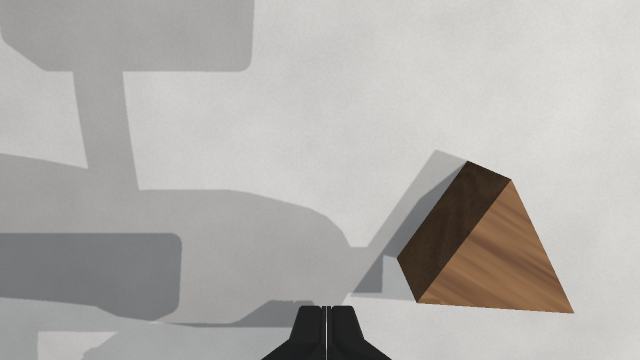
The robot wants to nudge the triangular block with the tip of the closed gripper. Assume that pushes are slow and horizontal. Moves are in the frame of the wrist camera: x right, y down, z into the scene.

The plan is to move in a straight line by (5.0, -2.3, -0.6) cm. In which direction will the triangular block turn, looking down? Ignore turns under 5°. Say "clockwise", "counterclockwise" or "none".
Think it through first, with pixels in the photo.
The push goes from (326, 321) to (483, 257).
In the photo, it goes mostly right.
The center of mass is at (478, 246). Projected to the push's height, it's at (488, 256).
The push's line passes through the center of mass.
Pushing right, through the center of mass, slides it with almost no turn.
Answer: none

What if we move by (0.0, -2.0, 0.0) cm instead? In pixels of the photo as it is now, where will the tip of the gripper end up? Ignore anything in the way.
(326, 262)
